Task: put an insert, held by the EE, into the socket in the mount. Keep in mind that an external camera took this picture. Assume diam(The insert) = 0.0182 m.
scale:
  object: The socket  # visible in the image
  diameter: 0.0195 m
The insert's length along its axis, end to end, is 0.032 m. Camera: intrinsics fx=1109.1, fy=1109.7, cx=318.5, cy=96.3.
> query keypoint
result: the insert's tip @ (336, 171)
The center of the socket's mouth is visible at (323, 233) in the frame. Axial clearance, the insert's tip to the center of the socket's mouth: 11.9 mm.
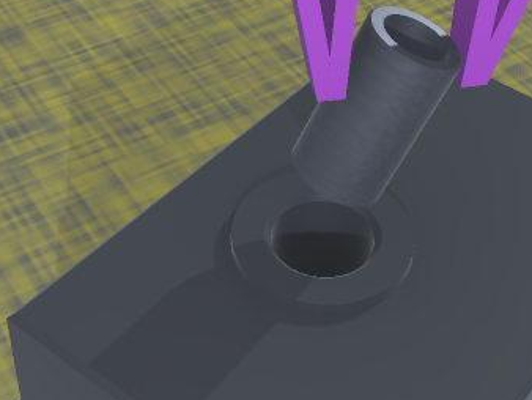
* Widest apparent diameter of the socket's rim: 104 px
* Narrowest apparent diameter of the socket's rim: 75 px
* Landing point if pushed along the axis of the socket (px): (332, 216)
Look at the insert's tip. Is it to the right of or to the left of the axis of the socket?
Right
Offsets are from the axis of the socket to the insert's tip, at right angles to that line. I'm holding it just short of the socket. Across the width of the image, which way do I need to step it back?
To the left.
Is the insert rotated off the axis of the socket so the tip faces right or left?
Left
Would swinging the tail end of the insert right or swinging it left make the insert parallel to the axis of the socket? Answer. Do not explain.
Left
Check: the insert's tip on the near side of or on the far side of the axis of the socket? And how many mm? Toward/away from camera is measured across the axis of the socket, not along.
Far side, 4.5 mm
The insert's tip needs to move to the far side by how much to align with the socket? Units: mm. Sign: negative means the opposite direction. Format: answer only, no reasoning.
-4.5
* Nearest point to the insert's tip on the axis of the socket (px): (327, 187)
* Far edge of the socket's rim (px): (326, 196)
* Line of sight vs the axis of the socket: 44 degrees
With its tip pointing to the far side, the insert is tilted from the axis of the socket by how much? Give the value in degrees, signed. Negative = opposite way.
-7
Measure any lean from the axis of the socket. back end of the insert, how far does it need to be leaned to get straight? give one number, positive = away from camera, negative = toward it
-7°
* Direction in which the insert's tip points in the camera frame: [-0.42, 0.75, 0.51]
